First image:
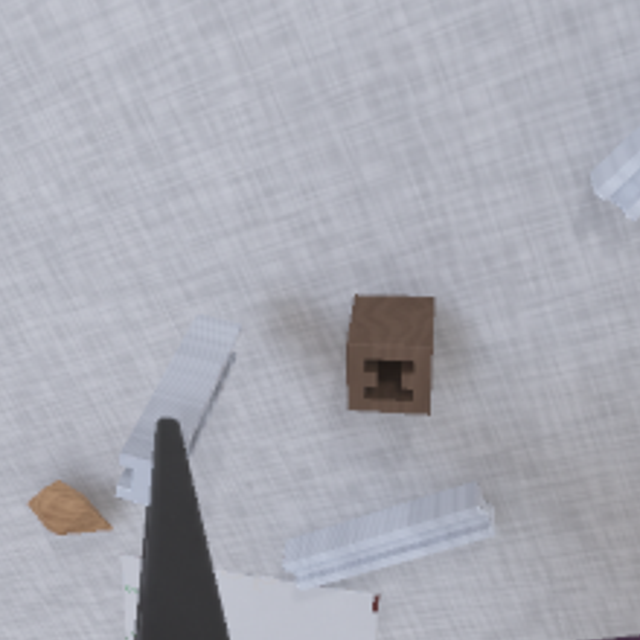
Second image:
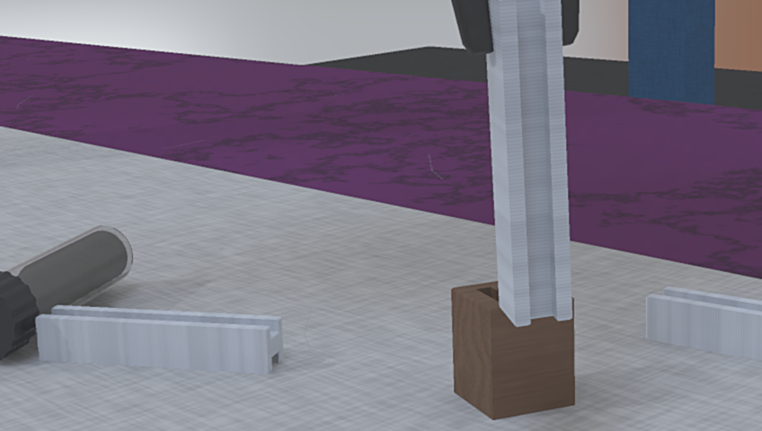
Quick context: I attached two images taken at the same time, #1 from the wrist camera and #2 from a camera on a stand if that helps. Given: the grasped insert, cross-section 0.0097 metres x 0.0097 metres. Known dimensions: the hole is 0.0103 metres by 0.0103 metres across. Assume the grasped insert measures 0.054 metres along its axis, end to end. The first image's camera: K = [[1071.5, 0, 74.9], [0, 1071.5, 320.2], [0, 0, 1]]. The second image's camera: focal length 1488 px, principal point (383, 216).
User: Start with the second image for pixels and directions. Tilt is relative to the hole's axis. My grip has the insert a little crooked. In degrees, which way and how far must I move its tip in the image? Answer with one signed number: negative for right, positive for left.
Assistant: 2°
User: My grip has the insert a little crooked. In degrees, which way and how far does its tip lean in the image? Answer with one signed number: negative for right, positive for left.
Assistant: -2°
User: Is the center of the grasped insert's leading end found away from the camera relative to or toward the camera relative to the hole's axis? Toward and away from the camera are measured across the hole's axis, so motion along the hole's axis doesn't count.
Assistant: toward
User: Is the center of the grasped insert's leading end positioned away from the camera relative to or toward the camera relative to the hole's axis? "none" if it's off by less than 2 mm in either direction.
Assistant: toward
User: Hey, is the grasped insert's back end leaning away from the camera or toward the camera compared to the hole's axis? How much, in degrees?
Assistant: 4 degrees toward
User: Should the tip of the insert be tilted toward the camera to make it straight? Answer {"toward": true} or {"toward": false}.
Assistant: {"toward": true}
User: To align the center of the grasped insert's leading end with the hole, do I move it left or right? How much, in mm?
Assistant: 4.2 mm left
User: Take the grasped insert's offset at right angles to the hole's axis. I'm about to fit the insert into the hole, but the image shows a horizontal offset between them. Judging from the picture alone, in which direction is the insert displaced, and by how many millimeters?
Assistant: Right, 4.2 mm.
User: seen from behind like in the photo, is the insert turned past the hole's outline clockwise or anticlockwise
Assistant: clockwise
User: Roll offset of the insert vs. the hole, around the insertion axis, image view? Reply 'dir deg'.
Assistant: cw 11
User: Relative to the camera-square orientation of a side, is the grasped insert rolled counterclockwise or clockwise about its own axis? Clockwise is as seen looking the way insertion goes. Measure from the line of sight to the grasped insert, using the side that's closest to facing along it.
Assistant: counterclockwise
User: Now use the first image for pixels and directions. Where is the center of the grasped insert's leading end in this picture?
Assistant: (216, 337)
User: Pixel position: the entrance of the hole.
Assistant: (388, 380)
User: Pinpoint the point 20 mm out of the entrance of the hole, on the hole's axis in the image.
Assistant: (383, 435)
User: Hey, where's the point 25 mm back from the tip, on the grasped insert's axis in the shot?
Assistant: (186, 397)
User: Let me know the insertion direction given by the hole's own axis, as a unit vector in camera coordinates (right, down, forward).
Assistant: [0.29, -0.51, 0.81]
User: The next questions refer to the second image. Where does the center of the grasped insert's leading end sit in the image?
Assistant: (535, 313)
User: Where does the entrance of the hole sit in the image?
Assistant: (511, 291)
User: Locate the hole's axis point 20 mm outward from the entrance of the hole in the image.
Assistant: (509, 190)
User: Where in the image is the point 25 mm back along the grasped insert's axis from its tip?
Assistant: (529, 169)
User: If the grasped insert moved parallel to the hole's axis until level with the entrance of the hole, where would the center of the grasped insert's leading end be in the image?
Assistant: (536, 352)
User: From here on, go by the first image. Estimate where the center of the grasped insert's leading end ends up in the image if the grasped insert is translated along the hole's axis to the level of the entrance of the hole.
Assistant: (222, 321)
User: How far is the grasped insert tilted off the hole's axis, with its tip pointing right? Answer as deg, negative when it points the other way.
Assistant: +3
